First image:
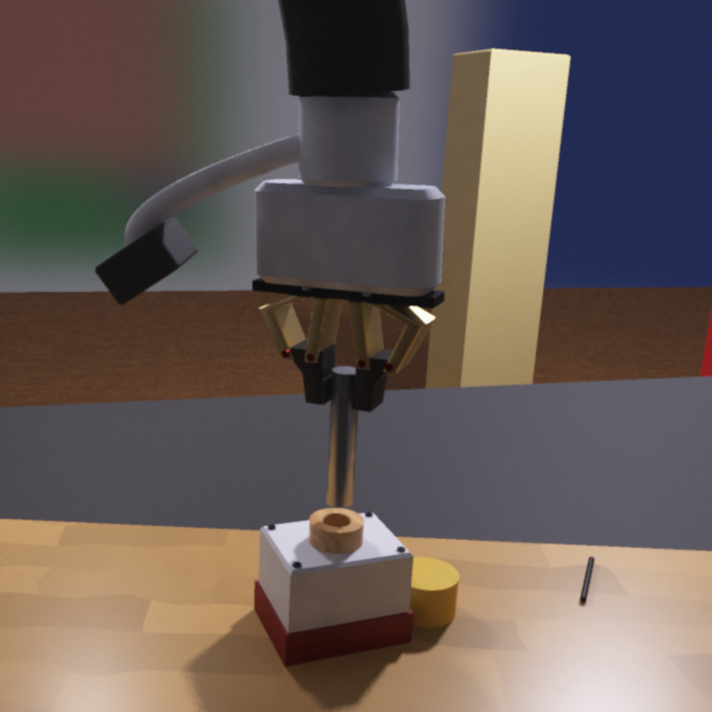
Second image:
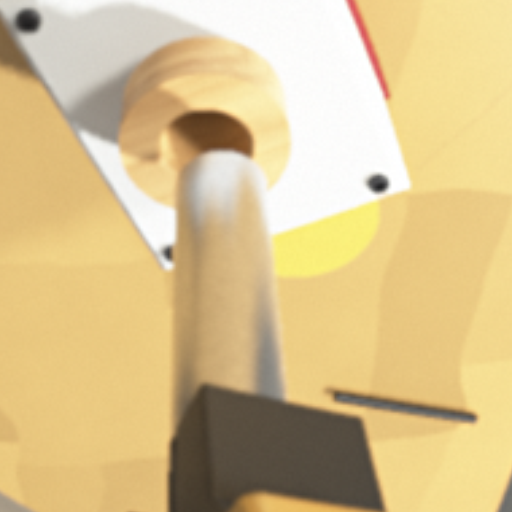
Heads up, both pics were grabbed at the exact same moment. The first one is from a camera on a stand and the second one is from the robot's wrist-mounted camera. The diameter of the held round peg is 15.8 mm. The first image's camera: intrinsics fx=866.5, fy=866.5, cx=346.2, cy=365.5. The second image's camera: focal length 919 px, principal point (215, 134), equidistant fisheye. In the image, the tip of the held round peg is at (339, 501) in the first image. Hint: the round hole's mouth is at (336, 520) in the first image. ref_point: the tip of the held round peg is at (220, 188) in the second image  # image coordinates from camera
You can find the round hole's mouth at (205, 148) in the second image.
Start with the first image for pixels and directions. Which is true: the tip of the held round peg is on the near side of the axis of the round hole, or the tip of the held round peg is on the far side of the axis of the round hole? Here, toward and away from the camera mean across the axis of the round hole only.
Far side

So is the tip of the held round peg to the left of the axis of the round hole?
No

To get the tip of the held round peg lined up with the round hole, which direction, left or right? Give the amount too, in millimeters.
Left, 1 mm
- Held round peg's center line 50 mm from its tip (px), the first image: (343, 419)
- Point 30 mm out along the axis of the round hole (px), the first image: (339, 471)
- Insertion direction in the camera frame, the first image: [-0.05, 0.96, 0.28]
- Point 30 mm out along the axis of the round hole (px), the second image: (208, 264)
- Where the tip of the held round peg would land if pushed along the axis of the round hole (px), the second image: (219, 152)
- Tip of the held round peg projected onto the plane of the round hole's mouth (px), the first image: (338, 518)
